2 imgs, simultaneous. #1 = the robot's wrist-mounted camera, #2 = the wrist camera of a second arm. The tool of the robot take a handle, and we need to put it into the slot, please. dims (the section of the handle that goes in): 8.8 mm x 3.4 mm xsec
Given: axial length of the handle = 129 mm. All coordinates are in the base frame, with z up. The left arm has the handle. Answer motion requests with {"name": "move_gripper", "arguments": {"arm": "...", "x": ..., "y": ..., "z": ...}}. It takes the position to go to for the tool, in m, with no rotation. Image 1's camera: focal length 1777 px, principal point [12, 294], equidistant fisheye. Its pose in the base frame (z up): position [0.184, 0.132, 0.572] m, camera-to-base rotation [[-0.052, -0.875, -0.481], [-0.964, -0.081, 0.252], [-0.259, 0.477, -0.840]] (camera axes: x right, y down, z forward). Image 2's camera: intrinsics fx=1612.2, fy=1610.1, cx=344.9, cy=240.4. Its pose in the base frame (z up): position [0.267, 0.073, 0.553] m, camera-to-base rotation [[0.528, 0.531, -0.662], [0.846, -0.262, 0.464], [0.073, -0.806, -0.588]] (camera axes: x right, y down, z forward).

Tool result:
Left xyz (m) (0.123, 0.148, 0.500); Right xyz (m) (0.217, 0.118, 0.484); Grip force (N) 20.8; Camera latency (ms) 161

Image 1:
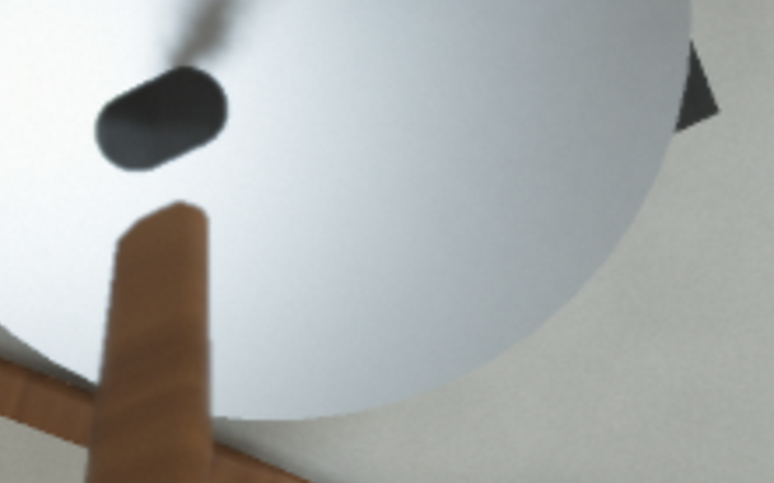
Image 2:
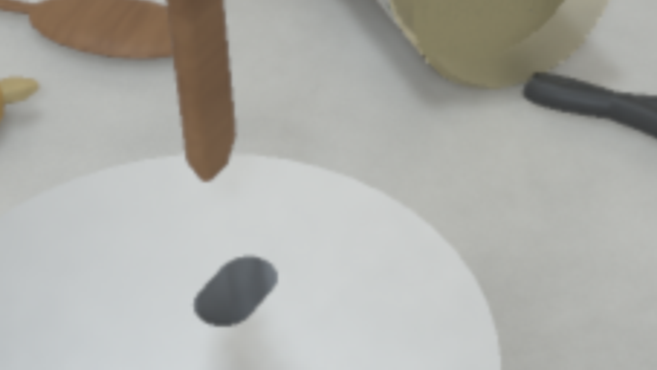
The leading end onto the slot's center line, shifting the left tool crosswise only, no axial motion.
{"name": "move_gripper", "arguments": {"arm": "left", "x": 0.125, "y": 0.148, "z": 0.500}}
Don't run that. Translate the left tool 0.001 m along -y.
{"name": "move_gripper", "arguments": {"arm": "left", "x": 0.123, "y": 0.147, "z": 0.500}}
